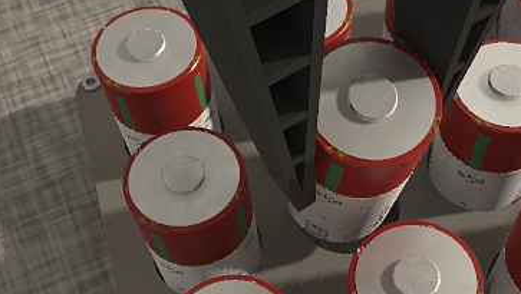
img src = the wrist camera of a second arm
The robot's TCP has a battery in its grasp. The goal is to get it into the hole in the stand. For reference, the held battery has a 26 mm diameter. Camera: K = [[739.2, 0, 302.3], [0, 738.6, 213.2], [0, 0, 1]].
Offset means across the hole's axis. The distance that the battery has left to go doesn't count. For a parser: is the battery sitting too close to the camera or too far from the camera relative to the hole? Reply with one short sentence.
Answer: It is too close to the camera.
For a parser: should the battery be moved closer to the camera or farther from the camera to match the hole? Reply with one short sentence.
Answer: It should be moved farther from the camera.
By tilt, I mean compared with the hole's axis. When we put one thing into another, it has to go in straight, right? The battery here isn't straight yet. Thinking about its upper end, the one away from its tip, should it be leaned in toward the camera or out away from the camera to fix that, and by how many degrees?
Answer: Out away from the camera, 10 degrees.
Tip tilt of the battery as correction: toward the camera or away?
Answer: As correction, the tip should be tilted 10° toward the camera.
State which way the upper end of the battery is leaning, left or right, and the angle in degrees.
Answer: Right, 6 degrees
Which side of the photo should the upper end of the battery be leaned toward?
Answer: The left.
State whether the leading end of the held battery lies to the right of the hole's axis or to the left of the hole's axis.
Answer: Left
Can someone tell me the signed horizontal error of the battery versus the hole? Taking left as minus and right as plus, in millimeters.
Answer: -2.3 mm
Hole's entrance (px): (346, 205)
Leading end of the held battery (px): (338, 191)
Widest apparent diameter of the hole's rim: 107 px
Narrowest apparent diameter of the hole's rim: 93 px
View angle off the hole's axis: 29°
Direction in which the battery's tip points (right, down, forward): [-0.07, 0.30, 0.95]
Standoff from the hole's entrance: 10.2 mm
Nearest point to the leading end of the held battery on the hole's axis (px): (347, 185)
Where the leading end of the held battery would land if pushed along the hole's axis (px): (337, 211)
